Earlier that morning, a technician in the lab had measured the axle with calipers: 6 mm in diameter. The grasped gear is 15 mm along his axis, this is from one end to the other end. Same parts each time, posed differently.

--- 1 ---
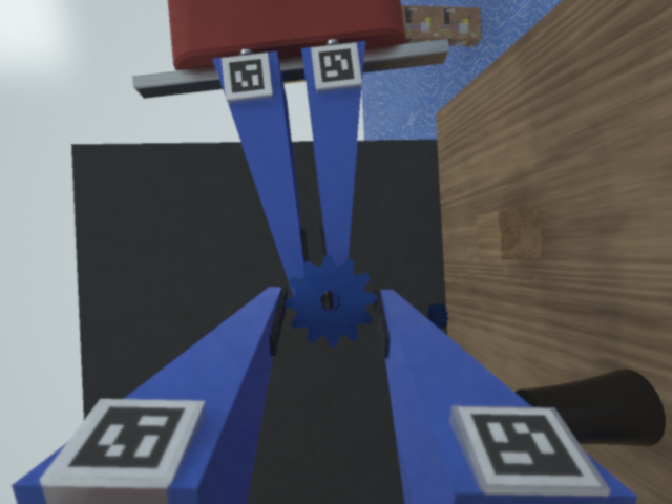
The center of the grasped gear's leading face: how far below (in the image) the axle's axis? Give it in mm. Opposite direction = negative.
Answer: 0.0
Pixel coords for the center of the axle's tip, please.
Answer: [319, 299]

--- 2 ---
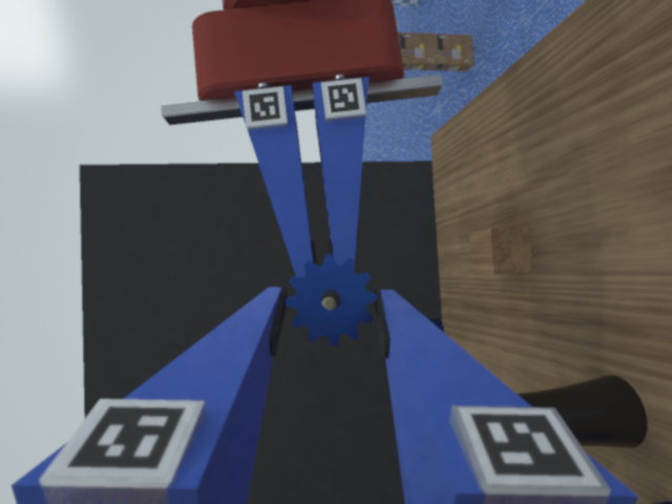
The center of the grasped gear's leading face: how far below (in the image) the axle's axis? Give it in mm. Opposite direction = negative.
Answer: -1.3
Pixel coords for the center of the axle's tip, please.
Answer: [329, 304]

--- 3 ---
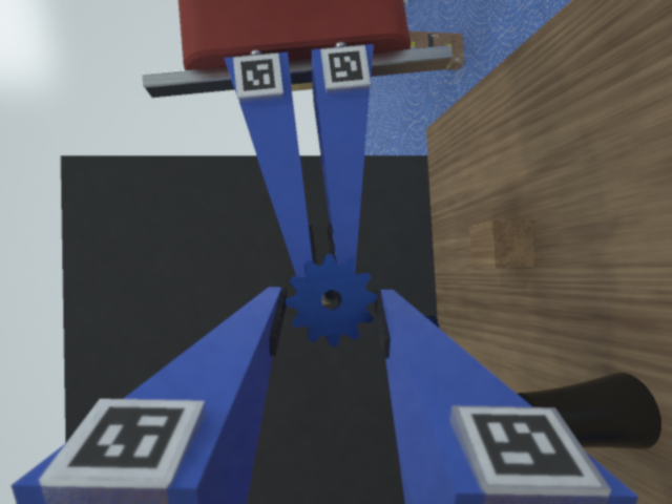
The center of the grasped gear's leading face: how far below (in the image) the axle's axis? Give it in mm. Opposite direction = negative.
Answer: +2.2
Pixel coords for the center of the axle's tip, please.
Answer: [329, 294]

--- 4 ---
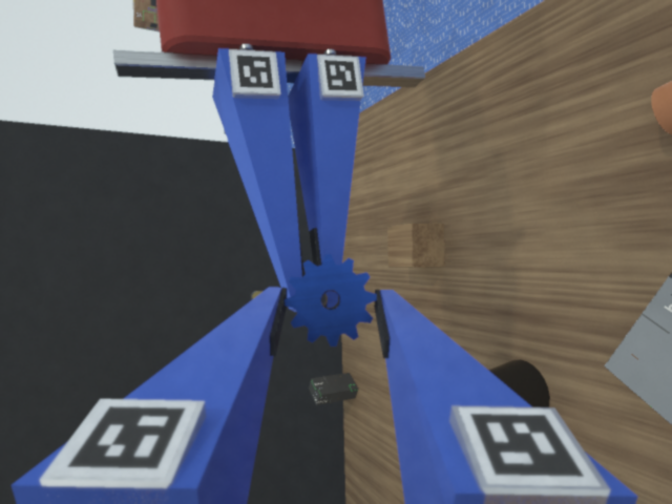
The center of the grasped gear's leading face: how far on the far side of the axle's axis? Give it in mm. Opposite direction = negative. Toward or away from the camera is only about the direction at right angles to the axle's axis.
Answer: +2.0
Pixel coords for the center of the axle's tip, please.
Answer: [321, 299]

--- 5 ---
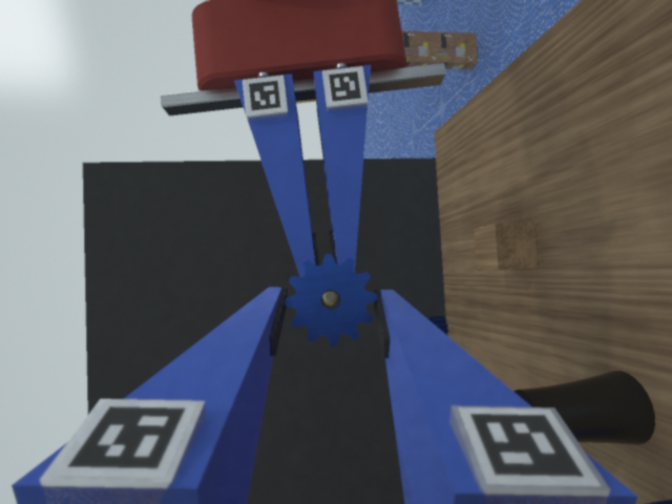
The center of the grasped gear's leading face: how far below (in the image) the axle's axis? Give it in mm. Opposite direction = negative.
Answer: +2.1
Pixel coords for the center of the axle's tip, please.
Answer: [330, 296]

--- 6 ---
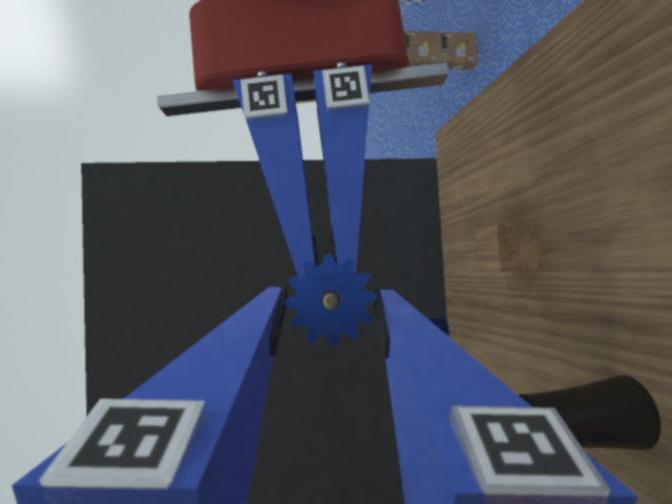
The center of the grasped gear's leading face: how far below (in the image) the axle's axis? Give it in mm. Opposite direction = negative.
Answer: 0.0
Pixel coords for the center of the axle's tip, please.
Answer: [330, 300]

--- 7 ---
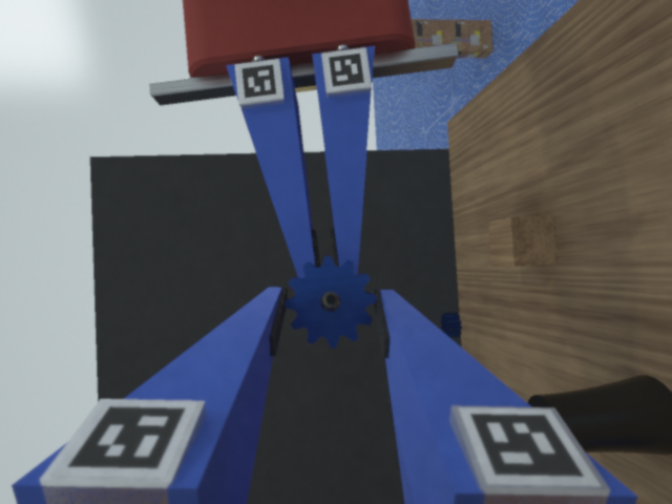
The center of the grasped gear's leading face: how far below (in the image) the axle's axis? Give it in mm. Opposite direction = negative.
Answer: -0.3
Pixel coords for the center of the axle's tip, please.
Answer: [330, 299]

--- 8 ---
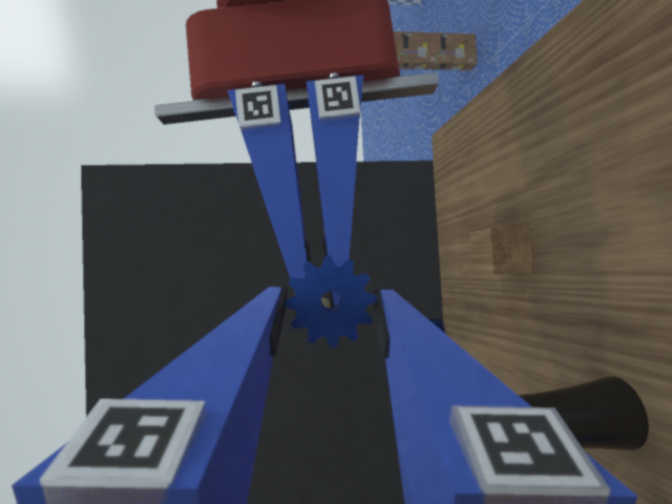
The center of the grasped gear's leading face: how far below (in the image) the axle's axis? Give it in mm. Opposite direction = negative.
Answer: -2.2
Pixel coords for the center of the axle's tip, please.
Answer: [322, 305]
